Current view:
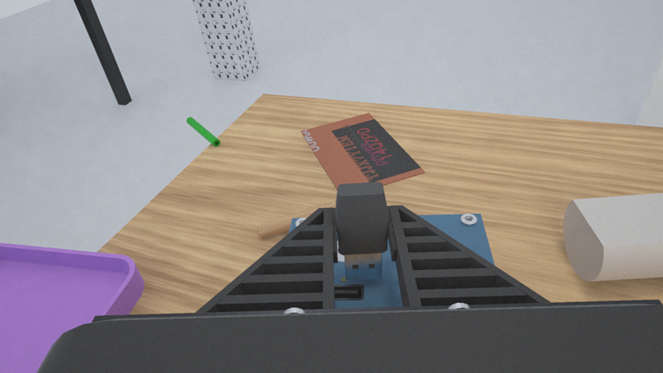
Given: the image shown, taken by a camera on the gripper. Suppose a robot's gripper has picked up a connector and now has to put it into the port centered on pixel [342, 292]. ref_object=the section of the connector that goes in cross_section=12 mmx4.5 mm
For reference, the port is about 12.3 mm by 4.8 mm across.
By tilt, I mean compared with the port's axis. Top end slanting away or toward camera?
away
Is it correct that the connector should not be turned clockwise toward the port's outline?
No
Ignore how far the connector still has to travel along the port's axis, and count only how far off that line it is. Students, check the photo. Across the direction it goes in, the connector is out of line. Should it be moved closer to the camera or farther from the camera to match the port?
Closer
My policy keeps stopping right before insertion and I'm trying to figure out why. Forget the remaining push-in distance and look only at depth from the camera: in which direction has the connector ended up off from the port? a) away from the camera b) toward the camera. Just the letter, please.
a
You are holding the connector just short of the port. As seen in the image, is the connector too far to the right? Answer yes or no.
Yes
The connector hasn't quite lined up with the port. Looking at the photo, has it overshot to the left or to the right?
It has overshot to the right.
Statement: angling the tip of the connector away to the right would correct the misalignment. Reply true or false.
true
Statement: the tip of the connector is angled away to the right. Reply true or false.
false
